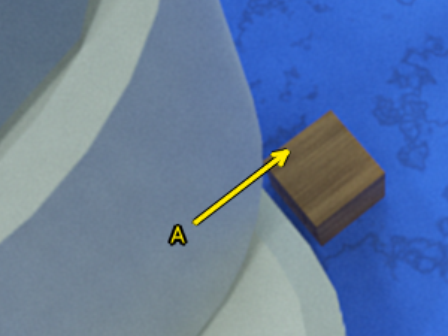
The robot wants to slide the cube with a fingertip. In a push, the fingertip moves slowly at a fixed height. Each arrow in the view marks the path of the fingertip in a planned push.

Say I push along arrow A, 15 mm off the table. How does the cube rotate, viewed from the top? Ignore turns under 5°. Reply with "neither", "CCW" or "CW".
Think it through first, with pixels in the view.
The push goes from (195, 222) to (286, 152).
In the view, it goes mostly right.
The center of mass is at (326, 179). Projected to the push's height, it's at (325, 173).
The push's line passes above the center of mass.
Pushing right, above the center of mass, turns it clockwise.
Answer: CW
